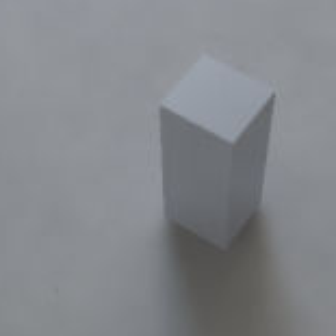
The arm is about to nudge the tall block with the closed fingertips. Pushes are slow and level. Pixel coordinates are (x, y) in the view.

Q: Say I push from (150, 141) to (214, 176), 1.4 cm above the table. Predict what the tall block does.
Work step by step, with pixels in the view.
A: In the view, it goes mostly right.
The center of mass is at (214, 158). Projected to the push's height, it's at (213, 189).
The push's line passes above the center of mass.
Pushing right, above the center of mass, turns it clockwise.
Answer: It slides, and turns clockwise by about 40° (seen from above).
